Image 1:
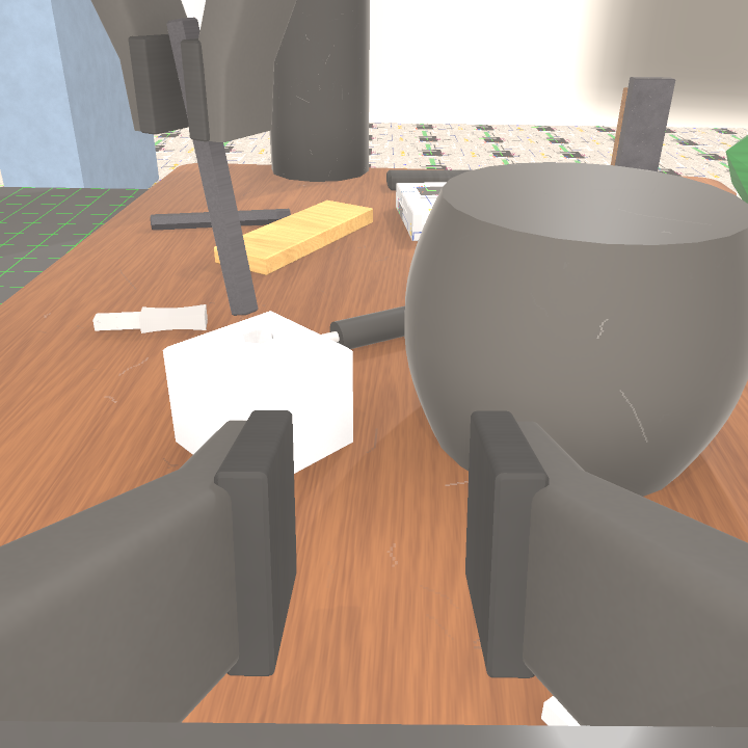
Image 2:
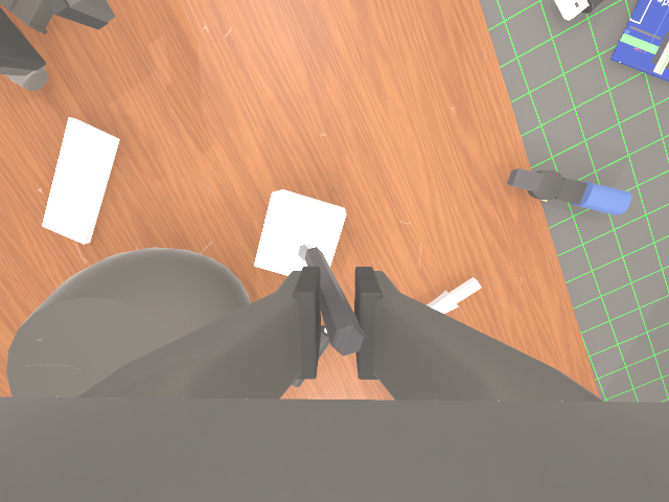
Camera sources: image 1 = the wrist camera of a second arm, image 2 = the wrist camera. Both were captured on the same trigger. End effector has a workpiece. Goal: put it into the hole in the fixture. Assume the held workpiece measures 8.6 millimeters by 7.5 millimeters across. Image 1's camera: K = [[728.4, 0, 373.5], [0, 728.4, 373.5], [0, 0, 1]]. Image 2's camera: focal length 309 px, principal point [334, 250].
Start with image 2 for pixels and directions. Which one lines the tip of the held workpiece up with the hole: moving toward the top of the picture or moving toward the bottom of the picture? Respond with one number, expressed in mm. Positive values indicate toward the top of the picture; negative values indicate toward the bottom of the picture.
-0.5
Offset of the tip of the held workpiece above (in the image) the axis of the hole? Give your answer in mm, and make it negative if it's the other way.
0.5
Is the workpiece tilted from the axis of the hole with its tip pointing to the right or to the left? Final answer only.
Left
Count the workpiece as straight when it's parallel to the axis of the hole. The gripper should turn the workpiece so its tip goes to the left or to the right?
So the tip goes to the right.
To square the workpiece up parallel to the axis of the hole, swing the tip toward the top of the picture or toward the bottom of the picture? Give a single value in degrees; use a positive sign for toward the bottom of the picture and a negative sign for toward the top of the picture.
1
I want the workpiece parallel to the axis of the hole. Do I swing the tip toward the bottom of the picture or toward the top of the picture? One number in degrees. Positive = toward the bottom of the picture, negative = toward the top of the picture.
1
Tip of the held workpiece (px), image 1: [244, 311]
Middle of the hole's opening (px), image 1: [258, 336]
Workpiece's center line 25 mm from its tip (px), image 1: [225, 223]
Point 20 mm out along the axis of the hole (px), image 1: [253, 270]
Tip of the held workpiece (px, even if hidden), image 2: [313, 255]
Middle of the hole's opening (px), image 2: [307, 252]
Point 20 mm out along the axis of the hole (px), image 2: [302, 264]
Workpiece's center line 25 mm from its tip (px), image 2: [320, 272]
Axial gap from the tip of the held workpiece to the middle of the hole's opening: 7.0 mm
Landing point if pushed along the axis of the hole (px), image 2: [314, 251]
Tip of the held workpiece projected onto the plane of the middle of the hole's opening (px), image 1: [246, 334]
